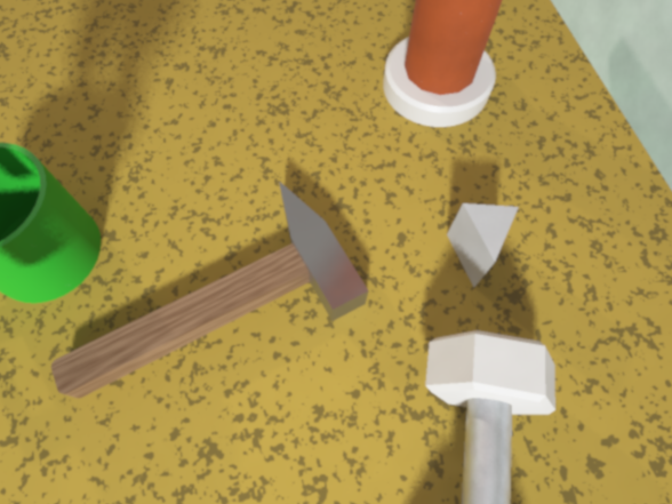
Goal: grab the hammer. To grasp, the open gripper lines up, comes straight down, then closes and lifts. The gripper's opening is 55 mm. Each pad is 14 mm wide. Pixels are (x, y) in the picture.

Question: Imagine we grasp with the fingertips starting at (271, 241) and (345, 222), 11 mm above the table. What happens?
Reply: It's held firmly, and lifts cleanly.
